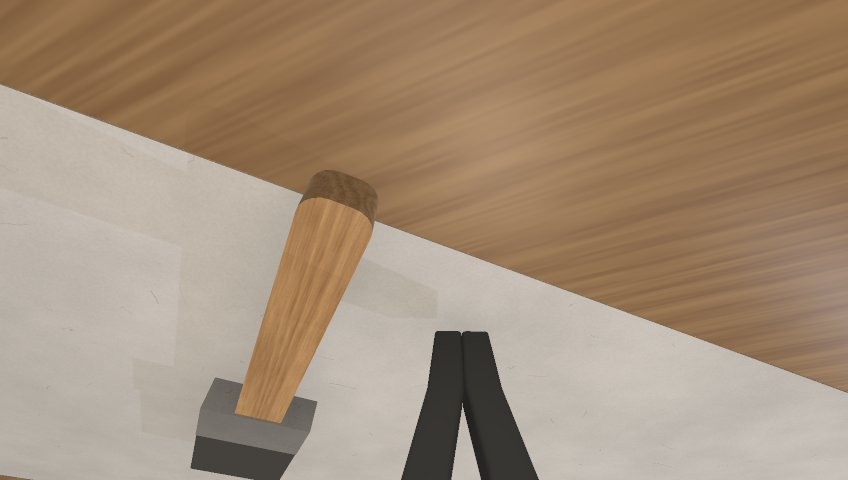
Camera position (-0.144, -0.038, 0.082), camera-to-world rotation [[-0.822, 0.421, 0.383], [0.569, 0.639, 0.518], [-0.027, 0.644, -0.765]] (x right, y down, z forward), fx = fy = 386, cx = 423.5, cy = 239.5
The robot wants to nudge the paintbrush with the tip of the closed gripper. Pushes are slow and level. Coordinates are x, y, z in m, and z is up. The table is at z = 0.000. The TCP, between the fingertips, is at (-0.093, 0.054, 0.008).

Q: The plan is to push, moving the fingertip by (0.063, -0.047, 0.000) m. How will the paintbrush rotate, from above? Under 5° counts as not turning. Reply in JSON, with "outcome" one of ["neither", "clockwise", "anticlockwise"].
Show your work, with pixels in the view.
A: The push goes from (460, 344) to (215, 334).
In the view, it goes mostly left.
The center of mass is at (264, 400). Projected to the push's height, it's at (262, 405).
The push's line passes above the center of mass.
Pushing left, above the center of mass, turns it counterclockwise.
Answer: {"outcome": "anticlockwise"}

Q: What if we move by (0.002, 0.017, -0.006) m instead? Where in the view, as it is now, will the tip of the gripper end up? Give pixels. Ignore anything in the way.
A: (478, 355)
